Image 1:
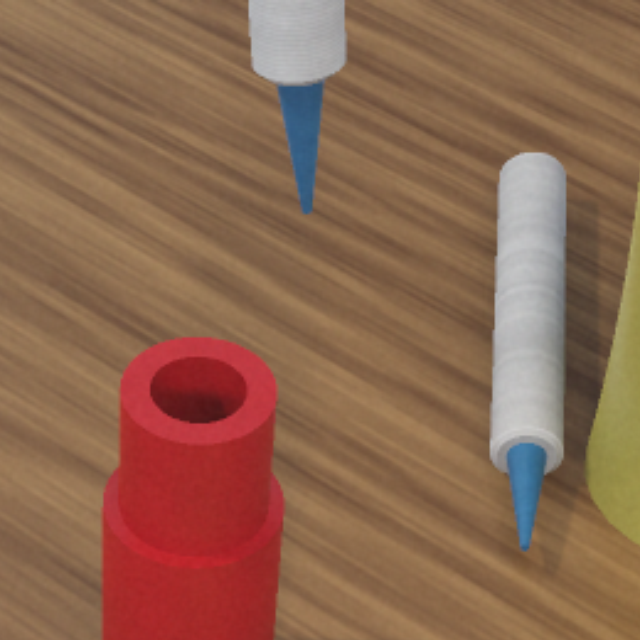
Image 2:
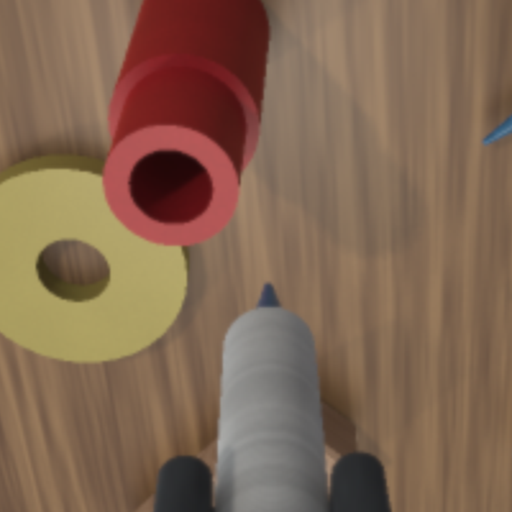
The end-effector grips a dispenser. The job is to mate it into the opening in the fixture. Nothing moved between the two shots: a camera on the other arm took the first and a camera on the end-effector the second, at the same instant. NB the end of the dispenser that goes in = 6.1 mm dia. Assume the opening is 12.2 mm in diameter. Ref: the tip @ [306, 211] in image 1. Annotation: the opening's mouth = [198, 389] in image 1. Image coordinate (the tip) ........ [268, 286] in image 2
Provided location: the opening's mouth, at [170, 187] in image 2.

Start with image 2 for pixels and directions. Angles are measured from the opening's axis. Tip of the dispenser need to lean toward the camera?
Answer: Yes
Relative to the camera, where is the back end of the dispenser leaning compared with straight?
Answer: Toward the camera
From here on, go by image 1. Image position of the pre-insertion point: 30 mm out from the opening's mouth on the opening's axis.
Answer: [206, 199]
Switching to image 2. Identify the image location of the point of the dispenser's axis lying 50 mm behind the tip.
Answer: [271, 477]
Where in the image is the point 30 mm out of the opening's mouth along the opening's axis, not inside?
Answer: [146, 303]
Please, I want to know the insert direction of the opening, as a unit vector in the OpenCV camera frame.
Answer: [0.00, -0.62, 0.78]
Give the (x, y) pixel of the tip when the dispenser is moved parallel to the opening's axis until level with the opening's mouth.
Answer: [274, 206]
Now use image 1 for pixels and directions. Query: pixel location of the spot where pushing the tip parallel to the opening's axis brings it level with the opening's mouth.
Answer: [296, 343]
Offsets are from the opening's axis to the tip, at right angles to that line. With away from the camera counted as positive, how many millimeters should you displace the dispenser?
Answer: -9.4 mm
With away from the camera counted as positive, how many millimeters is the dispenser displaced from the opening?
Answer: 9.4 mm
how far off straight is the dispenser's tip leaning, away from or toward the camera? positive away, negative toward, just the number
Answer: -9°
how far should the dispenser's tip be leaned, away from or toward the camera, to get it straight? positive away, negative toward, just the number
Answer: +9°
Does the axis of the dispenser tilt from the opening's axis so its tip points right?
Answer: Yes
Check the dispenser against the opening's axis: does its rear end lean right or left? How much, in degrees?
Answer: Left, 6°
